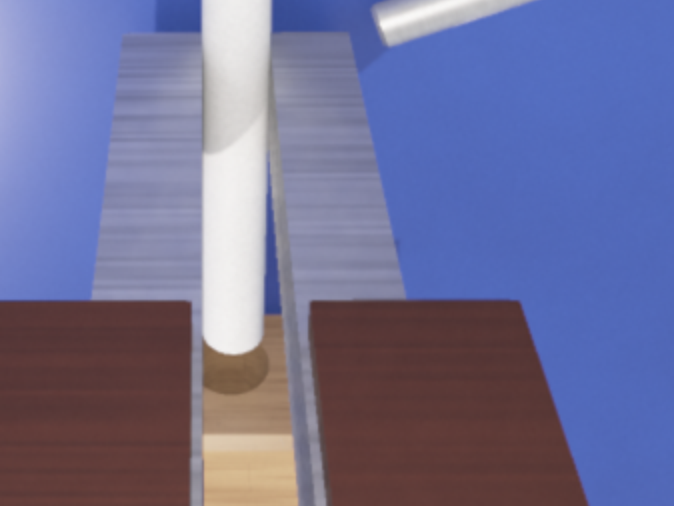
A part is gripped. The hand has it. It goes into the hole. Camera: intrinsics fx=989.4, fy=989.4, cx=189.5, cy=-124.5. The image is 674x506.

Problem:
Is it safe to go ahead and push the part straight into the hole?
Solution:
Yes. It's lined up and straight, so push it straight in.
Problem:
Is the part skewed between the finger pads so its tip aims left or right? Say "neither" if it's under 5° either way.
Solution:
neither
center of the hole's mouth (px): (230,362)
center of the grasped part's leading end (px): (232,329)
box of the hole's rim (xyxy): [191, 333, 269, 394]
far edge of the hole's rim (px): (230,333)
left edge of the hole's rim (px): (191,362)
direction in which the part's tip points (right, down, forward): [0.00, 0.95, 0.33]
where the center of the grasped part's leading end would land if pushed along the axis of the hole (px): (232,361)
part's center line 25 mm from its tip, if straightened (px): (232,211)
